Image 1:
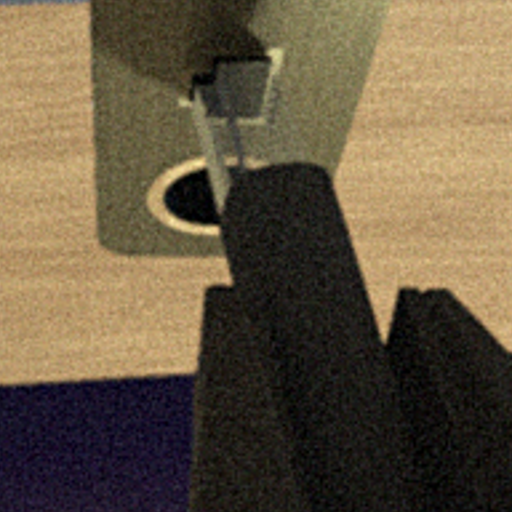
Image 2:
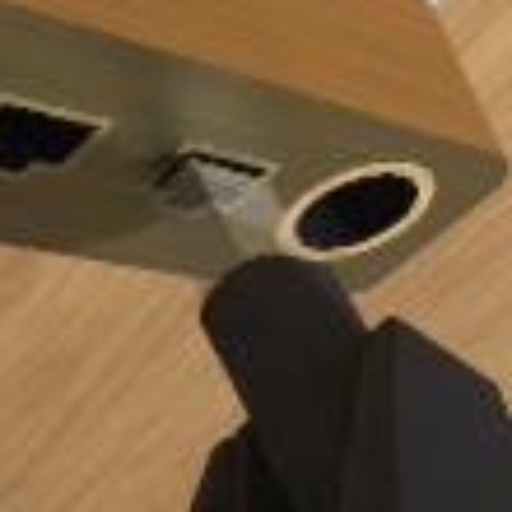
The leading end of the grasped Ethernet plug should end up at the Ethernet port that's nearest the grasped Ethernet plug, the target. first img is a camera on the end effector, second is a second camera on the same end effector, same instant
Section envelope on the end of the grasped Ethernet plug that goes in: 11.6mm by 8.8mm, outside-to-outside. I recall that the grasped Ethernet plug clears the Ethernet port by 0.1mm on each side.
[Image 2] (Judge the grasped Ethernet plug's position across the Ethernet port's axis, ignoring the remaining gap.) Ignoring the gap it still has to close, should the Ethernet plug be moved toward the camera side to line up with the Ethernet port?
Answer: No
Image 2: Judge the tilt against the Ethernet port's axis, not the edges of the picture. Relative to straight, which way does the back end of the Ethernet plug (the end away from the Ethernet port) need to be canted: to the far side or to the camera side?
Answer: Far side
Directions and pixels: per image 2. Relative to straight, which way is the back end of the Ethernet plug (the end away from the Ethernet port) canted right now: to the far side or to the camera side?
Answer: Camera side
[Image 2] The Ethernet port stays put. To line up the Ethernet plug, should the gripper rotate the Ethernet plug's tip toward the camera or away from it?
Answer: Rotate the tip 5° toward the camera.
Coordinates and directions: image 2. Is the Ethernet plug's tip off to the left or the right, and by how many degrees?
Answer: The left, 7°
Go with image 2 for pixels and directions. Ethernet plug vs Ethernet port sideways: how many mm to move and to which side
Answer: 0.6 mm, right
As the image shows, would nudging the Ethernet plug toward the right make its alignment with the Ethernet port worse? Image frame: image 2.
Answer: No
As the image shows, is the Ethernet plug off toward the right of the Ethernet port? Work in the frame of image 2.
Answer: No
